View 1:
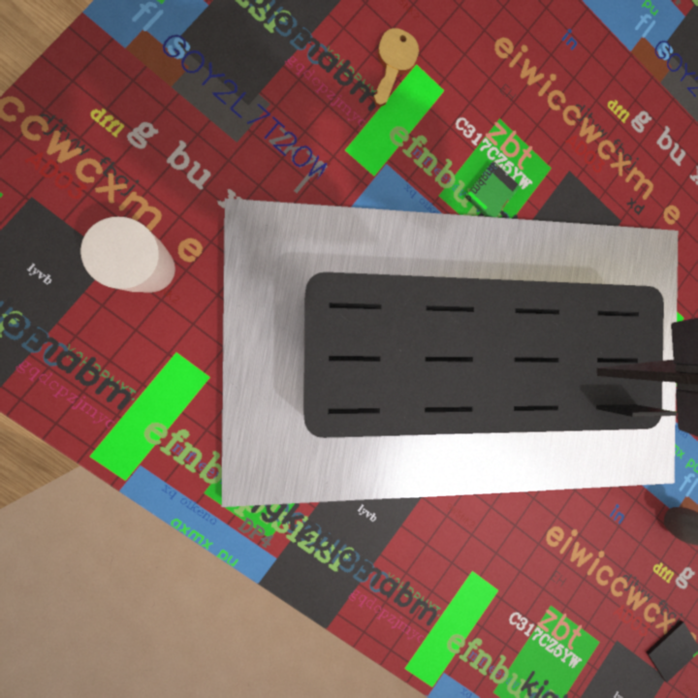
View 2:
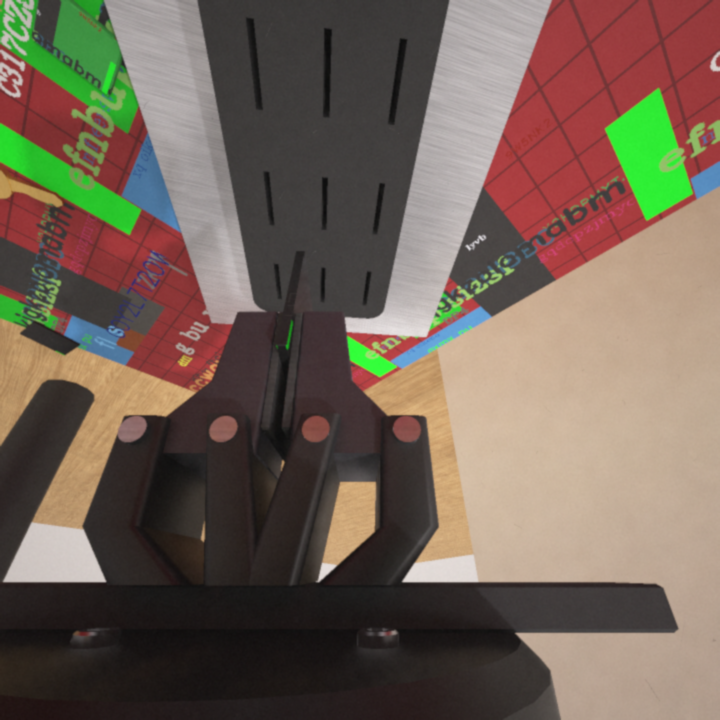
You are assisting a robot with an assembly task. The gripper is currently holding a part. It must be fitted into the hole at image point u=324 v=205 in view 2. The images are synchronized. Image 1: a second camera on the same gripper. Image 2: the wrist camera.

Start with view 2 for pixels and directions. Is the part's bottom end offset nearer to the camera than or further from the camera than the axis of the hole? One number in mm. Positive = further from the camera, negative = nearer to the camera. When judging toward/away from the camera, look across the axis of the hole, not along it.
-16.9
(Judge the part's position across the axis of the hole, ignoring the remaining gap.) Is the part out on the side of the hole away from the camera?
No
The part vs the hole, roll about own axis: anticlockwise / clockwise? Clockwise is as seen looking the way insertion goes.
Anticlockwise
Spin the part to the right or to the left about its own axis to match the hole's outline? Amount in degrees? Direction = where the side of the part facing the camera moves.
5.7 degrees right
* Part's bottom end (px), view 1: (634, 367)
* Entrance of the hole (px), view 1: (449, 359)
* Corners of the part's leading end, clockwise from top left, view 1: (595, 367), (670, 359), (670, 367), (596, 376)
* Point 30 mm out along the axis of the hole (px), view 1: (482, 361)
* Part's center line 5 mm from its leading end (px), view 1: (654, 368)
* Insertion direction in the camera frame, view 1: [-0.14, -0.01, 0.99]
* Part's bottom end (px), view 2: (306, 289)
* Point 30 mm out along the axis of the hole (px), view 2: (319, 244)
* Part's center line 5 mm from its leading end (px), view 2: (304, 301)
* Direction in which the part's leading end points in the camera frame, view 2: [0.00, -0.76, 0.65]
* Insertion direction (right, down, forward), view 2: [0.00, -0.79, 0.62]
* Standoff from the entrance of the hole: 76.1 mm
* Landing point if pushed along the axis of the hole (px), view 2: (323, 165)
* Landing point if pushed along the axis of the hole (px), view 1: (482, 358)
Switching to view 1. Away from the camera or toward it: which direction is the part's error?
Away from the camera.
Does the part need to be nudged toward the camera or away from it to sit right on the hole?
Toward it
